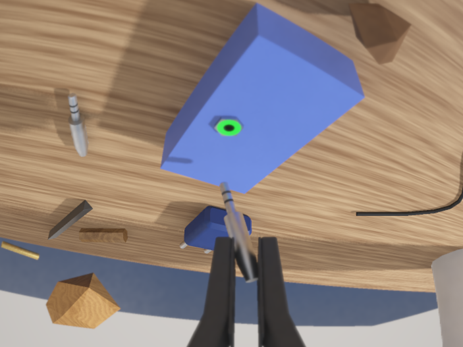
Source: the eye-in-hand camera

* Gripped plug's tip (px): [223, 183]
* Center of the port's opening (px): [229, 127]
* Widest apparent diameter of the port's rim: 12 px
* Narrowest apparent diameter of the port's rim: 7 px
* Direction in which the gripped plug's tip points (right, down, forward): [-0.28, -0.88, 0.39]
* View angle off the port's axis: 49°

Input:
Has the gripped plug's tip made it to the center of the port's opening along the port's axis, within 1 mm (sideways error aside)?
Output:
No
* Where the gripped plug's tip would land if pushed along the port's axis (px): [223, 167]

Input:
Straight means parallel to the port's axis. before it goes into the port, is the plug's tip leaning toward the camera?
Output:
yes

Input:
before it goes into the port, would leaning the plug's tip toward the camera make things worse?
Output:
yes

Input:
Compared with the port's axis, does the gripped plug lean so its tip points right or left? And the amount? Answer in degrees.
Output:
Left, 16°

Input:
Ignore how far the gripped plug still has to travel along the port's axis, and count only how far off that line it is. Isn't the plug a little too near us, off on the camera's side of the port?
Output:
No

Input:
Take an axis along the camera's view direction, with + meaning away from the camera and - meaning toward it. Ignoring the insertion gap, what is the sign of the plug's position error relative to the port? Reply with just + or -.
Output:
+

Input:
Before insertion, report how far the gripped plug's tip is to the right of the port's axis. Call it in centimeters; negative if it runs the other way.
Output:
-0.1

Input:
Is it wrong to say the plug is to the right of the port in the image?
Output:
Yes
